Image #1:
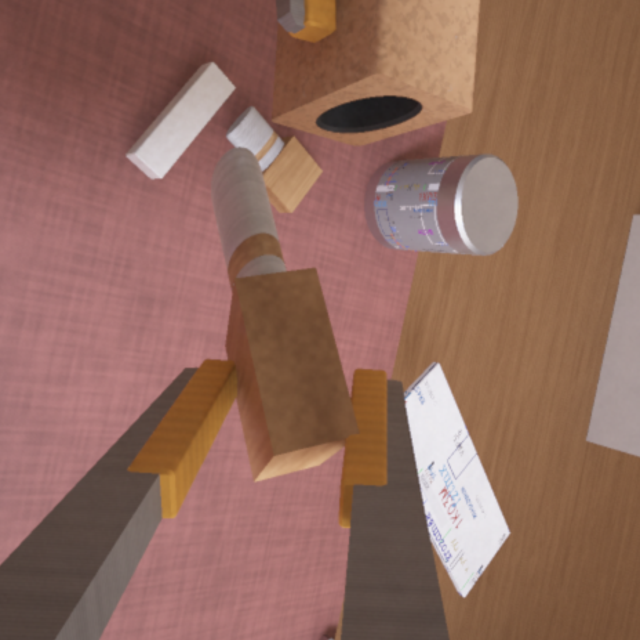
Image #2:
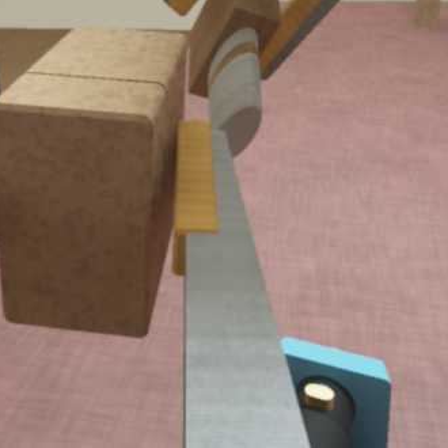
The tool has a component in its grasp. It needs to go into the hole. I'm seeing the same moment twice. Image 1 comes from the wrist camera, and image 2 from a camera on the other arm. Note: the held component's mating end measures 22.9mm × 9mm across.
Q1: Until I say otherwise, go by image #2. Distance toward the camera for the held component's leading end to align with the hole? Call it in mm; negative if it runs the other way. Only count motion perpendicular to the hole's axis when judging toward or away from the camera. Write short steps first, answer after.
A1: Image #2: leading end at (234, 136), hole at (128, 117)
Image #1: leading end at (235, 182), hole at (366, 116)
Let g be the gap along the axis, d the offset away from image #2's camera, and s the offset to the right in image #2
s ≈ 22.6 mm
In image #2 it looks 7.0 mm out along the axis: 0.45 g - 0.87 d + 0.19 s = 7.0
In image #1 it looks 13.5 mm out along the axis: 0.95 g + 0.29 d - 0.13 s = 13.5
Solving: g = 15.8 mm, d = 5.0 mm
Final answer: 5.0

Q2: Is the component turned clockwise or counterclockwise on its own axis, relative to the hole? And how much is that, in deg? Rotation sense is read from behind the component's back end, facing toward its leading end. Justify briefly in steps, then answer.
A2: Across its leading end, its midline runs from (216, 131) to (251, 141)
Matched to the hole, that would run from (215, 135) to (253, 137)
So it's rolled about 20° counterclockwise
Final answer: Counterclockwise, 20 degrees

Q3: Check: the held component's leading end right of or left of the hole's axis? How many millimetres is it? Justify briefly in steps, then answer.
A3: Leading end at (234, 136), hole at (128, 117)
Gap along the axis ≈ 15.7 mm
Pushed straight in, it lands at (231, 169)
Its miss has a component of 113.3 px right
Scale that way ≈ 5.0 px/mm
Offset = 113.3 / 5.0 = 22.7 mm
Final answer: Right, 22.7 mm

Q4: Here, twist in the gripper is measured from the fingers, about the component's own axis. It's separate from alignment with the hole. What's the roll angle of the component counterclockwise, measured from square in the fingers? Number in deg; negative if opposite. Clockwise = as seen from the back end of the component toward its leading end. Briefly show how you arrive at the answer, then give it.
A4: Across its leading end, its midline runs from (216, 131) to (251, 141)
Square in the fingers, that would run from (219, 129) to (249, 143)
So it's rolled about 14° clockwise
Final answer: -14

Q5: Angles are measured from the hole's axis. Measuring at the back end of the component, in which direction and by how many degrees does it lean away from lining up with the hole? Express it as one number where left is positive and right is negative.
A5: +10°

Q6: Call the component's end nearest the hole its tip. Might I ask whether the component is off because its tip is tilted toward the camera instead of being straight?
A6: No

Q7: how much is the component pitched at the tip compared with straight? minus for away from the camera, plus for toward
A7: -23°
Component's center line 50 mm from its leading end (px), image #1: (298, 454)
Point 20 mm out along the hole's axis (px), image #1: (358, 221)
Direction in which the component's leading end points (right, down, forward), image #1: [-0.27, -0.93, 0.26]
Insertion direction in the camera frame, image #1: [0.07, -1.00, -0.01]
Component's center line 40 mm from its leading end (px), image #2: (230, 22)
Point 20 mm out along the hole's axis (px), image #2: (146, 82)
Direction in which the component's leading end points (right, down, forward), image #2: [-0.03, 0.71, -0.70]
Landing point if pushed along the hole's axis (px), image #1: (241, 96)
